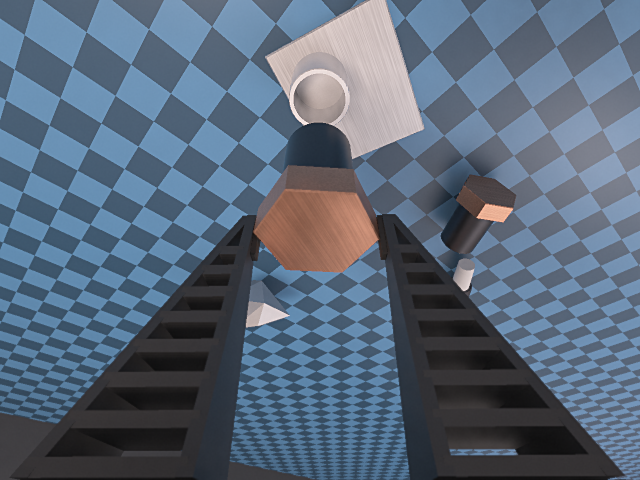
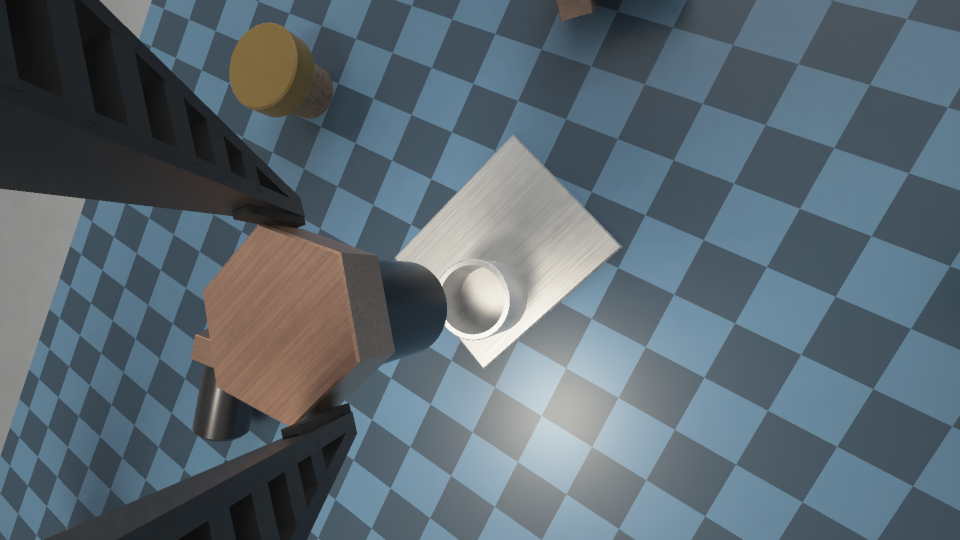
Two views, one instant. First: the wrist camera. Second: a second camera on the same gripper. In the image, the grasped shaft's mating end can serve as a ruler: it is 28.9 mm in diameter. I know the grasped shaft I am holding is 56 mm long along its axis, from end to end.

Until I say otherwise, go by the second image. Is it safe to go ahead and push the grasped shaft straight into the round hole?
Yes. It's lined up and straight, so push it straight in.
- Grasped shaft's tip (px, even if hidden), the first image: (318, 150)
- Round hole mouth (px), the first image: (319, 100)
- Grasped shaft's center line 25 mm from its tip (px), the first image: (318, 183)
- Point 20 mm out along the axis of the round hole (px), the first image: (319, 116)
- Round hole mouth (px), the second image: (471, 299)
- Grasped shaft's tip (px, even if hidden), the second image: (407, 307)
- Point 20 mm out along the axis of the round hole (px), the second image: (452, 301)
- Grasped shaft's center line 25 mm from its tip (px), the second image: (361, 313)
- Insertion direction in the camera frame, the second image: [0.34, 0.02, 0.94]
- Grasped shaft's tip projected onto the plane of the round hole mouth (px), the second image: (471, 299)
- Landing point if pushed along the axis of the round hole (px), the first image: (319, 100)
